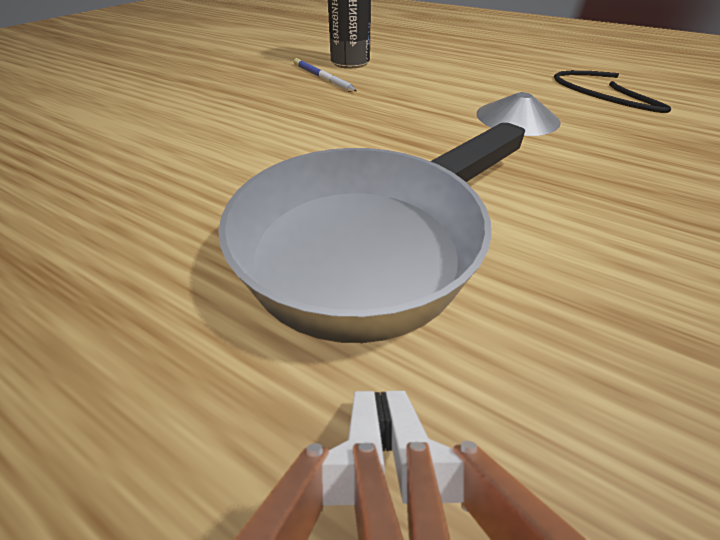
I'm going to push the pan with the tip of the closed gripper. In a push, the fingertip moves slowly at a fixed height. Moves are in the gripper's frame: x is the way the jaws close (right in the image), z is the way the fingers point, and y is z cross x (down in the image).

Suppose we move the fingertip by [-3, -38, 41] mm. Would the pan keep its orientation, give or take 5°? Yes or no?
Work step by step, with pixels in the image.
The push goes from [380, 404] to [369, 305].
In the image, it goes mostly up.
The center of mass is at [365, 236]. Projected to the push's height, it's at [364, 243].
The push's line passes through the center of mass.
Pushing up, through the center of mass, slides it with almost no turn.
Answer: Yes

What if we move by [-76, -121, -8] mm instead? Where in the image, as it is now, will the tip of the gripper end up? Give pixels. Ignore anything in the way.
[187, 114]
